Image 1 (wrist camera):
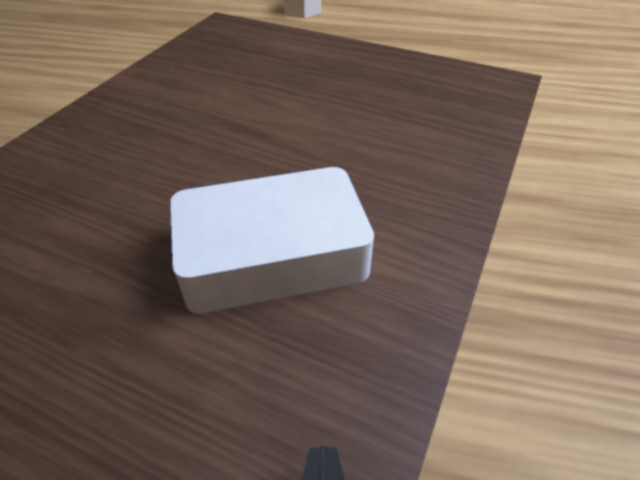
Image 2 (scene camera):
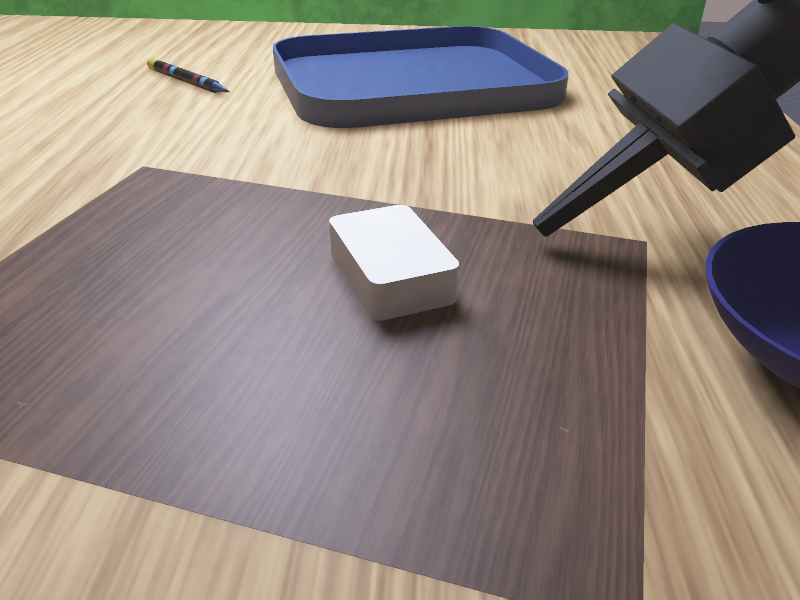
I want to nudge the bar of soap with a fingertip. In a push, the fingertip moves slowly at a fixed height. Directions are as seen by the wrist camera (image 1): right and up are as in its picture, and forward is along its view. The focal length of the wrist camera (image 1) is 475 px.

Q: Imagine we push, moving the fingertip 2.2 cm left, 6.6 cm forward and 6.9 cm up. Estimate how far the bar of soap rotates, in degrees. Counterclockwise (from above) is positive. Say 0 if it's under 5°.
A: 0

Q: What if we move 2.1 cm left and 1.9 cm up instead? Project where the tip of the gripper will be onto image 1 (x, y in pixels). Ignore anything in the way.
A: (256, 404)

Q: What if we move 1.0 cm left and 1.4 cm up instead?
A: (290, 420)

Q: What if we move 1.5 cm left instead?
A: (274, 463)
